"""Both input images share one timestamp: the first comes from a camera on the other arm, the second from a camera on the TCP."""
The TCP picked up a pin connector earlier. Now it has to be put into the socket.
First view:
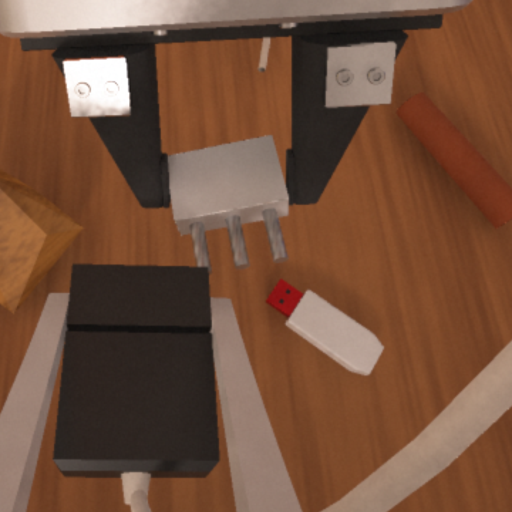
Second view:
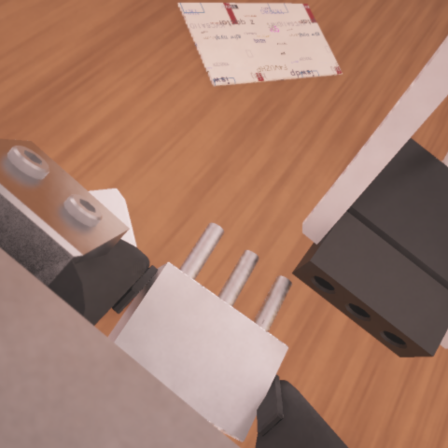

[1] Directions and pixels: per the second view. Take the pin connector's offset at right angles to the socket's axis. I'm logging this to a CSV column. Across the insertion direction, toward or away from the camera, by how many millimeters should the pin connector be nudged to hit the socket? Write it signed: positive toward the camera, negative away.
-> -3.1
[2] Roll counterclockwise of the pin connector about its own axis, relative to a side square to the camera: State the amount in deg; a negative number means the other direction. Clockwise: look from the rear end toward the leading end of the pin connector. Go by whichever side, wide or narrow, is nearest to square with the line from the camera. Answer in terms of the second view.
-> -18.1
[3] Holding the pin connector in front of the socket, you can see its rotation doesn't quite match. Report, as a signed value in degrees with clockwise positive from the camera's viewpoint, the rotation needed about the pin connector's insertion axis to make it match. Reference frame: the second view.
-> -14.4 degrees
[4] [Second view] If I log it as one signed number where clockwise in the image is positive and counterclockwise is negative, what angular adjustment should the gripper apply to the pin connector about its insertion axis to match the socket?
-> -14.4°
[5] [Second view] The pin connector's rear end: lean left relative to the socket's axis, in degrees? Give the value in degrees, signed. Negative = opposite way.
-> -7.6
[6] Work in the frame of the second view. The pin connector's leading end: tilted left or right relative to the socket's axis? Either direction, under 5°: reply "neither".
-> Left
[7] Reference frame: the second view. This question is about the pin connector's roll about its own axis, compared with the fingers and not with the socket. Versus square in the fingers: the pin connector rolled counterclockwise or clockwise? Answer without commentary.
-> Clockwise
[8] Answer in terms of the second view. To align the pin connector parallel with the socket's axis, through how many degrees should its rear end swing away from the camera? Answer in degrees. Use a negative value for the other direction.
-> 3.9
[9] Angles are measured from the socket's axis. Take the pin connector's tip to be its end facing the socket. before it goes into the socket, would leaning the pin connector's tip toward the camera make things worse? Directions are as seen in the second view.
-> no
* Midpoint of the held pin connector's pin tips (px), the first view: (242, 266)
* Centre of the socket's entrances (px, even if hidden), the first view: (140, 276)
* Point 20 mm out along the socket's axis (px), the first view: (141, 218)
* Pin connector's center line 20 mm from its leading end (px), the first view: (230, 209)
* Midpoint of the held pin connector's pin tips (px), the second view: (251, 255)
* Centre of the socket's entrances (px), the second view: (358, 312)
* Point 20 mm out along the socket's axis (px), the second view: (319, 375)
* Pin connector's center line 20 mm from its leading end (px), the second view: (214, 319)
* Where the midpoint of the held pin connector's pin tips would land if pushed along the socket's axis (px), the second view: (262, 241)
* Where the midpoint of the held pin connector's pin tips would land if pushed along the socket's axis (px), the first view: (244, 281)
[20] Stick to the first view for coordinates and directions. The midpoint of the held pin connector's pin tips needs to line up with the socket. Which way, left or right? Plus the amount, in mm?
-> 31.5 mm left
